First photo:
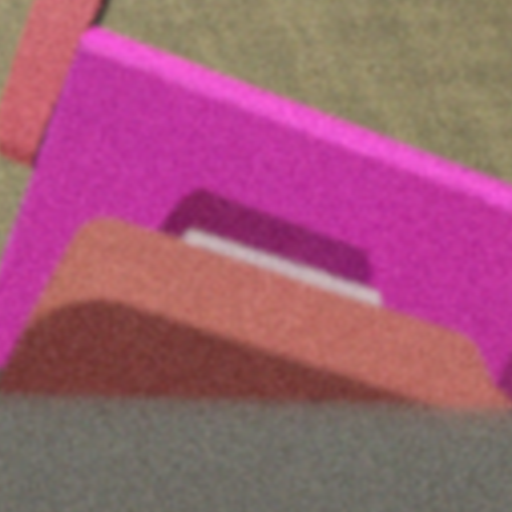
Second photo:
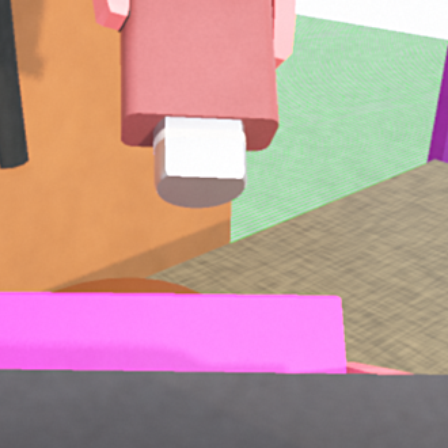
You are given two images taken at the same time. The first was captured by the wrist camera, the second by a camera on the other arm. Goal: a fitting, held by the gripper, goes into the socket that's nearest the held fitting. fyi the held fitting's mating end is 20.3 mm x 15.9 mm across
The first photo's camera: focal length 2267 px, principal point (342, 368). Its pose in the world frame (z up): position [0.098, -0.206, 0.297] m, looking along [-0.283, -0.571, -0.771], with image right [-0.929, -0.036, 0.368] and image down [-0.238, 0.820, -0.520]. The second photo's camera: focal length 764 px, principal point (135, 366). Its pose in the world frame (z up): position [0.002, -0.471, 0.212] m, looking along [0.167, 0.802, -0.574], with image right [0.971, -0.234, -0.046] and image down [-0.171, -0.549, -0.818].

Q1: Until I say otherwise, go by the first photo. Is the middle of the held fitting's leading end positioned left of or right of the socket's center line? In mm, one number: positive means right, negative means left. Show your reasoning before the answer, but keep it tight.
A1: Tip at (263, 322), socket at (259, 282)
Gap along the axis ≈ 29.4 mm
Pushed straight in, it lands at (265, 263)
Its miss has a component of 6.3 px right
Scale that way ≈ 10.22 px/mm
Offset = 6.3 / 10.22 = 0.6 mm
Answer: +0.6
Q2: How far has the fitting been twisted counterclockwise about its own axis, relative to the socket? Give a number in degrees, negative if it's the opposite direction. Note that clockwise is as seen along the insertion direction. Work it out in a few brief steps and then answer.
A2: Across its tip, its midline runs from (156, 286) to (369, 357)
Matched to the socket, that would run from (157, 283) to (368, 360)
So it's rolled about 2° counterclockwise
Answer: +2
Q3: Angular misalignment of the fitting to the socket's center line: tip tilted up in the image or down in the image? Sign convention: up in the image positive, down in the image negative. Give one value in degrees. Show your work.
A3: Tip at (263, 322)
20 mm back along its center line: (261, 373)
If it were straight, that would be at (261, 373)
The difference has a component of 0.0 px up in the image
At about 12.65 px/mm, that's 0.0 / 12.65 = 0.0 mm
Its tail end leans asin(0.0 / 20) = 0° that way
Answer: 0
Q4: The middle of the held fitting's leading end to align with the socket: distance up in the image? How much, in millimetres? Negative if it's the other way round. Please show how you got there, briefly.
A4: Tip at (263, 322), socket at (259, 282)
Gap along the axis ≈ 29.4 mm
Pushed straight in, it lands at (265, 263)
Its miss has a component of 19.3 px up in the image
Scale that way ≈ 9.99 px/mm
Offset = 19.3 / 9.99 = 1.9 mm
Answer: -1.9
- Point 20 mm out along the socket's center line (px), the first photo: (257, 322)
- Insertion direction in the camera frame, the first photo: [-0.03, -0.22, 0.98]
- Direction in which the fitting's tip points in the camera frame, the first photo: [-0.03, -0.22, 0.98]
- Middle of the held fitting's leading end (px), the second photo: (200, 188)
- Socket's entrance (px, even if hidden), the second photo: (202, 319)
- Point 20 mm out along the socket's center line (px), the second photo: (200, 232)
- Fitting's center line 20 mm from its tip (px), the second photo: (198, 107)
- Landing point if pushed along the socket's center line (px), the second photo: (204, 316)
